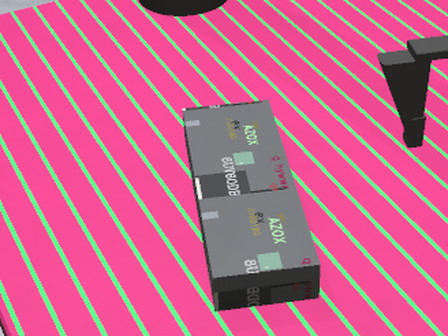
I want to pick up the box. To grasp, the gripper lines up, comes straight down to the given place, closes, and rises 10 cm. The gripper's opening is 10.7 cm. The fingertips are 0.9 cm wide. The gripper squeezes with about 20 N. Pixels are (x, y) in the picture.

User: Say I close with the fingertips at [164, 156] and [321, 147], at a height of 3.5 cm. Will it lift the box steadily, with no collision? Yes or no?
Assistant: No
